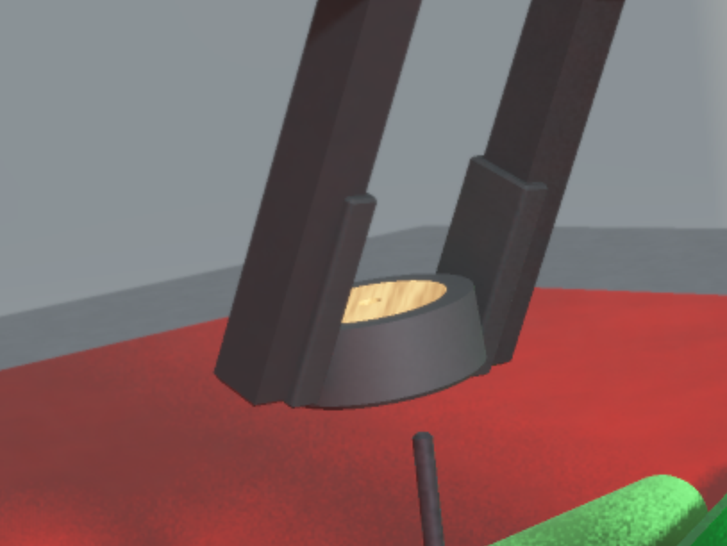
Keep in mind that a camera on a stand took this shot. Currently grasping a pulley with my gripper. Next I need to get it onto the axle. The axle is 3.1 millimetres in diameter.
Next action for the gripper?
Tilt the pulley's back end 4° right and 4° farther from the camera, pivoting on its leading end. Move the pulley 4.8 mm right and 4.9 mm closer to the camera. Then guide it straight on.
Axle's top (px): (421, 432)
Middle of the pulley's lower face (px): (383, 378)
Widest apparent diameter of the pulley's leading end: 210 px
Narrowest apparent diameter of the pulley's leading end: 54 px
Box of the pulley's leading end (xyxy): [280, 347, 486, 411]
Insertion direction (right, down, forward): [0.11, 0.99, -0.02]
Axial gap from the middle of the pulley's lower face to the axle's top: 7.7 mm
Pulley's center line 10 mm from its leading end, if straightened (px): (376, 311)
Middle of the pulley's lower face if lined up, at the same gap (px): (416, 381)
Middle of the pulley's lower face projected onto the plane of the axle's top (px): (388, 429)
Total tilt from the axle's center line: 6°
